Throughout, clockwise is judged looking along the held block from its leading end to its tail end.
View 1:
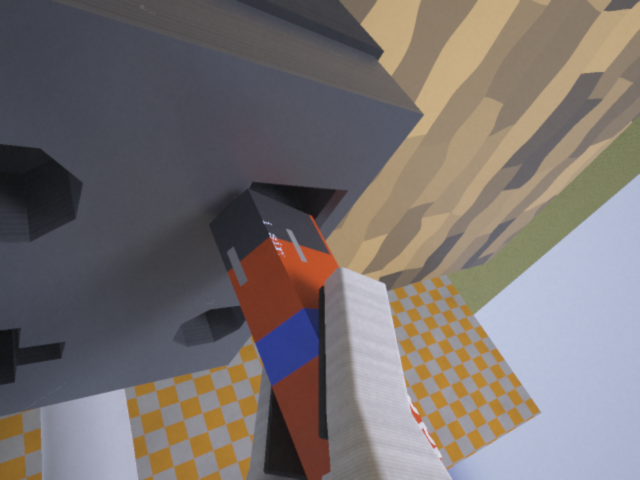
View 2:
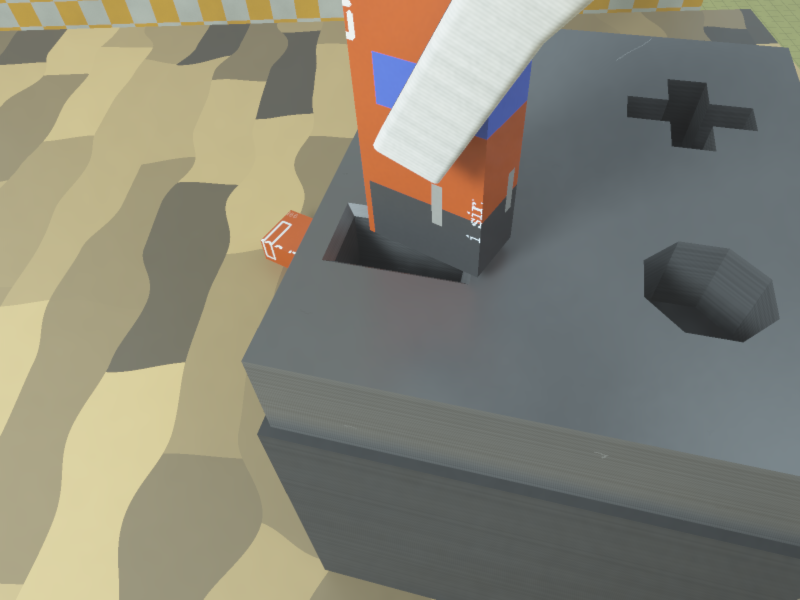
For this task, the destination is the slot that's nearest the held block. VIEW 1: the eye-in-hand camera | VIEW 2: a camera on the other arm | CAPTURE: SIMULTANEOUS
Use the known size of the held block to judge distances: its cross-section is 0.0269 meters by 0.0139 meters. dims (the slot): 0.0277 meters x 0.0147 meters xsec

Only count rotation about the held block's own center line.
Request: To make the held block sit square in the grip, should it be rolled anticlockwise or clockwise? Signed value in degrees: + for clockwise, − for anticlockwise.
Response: 21
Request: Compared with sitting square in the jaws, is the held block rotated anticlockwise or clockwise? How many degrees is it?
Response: Anticlockwise, 21 degrees
